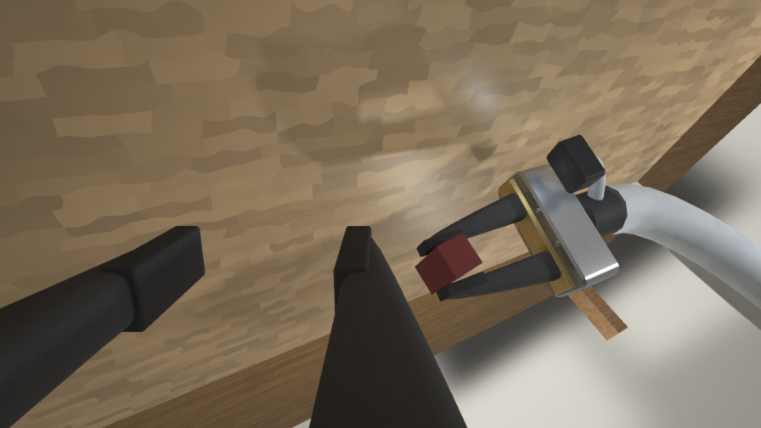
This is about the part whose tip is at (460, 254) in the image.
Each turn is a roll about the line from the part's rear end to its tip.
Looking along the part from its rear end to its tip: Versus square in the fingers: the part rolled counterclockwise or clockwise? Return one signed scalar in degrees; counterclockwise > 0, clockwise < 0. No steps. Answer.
-9

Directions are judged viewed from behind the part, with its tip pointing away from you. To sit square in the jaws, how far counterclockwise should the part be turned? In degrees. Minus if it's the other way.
+9
